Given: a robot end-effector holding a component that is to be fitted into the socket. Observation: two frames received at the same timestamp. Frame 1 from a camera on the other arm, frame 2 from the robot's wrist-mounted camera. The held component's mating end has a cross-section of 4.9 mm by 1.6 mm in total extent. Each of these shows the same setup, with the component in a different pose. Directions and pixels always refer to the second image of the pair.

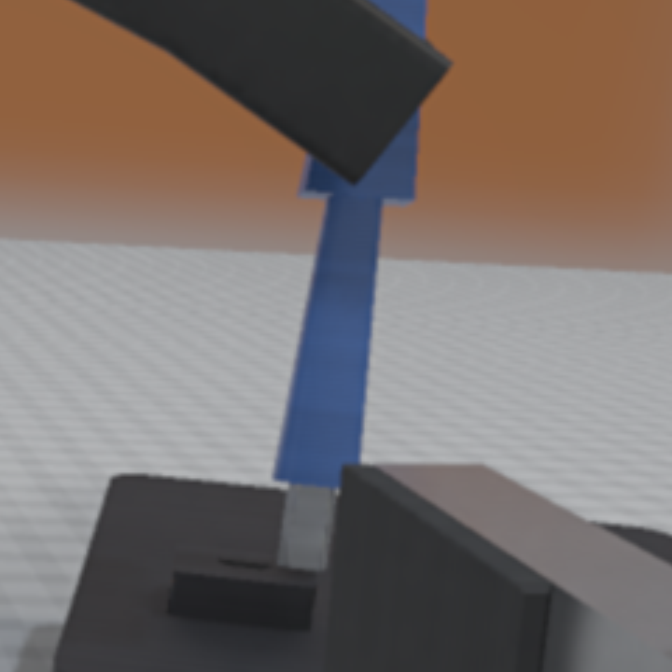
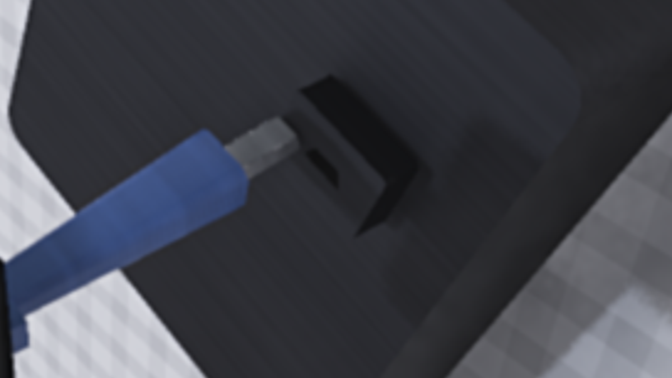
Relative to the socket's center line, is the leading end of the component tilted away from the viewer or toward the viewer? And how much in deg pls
toward, 9°
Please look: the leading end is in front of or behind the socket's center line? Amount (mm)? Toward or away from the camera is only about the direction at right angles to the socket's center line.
behind, 2.4 mm
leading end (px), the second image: [286, 130]

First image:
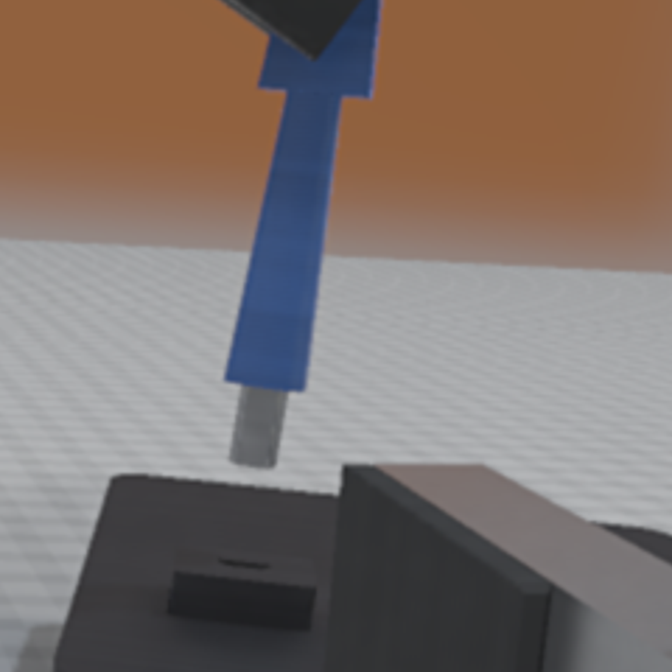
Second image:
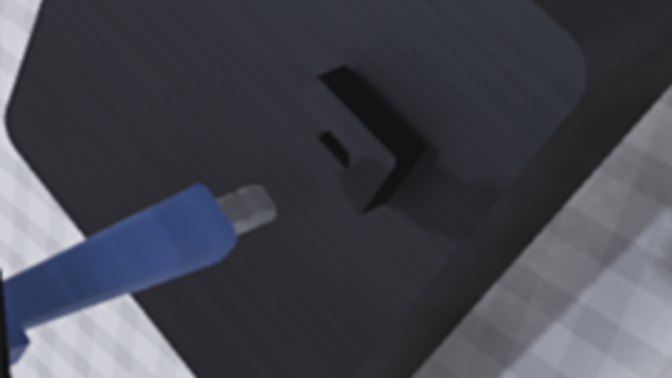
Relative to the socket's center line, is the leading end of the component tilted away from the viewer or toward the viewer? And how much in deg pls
toward, 2°
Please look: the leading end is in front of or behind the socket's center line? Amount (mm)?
behind, 3.4 mm
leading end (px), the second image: [266, 198]
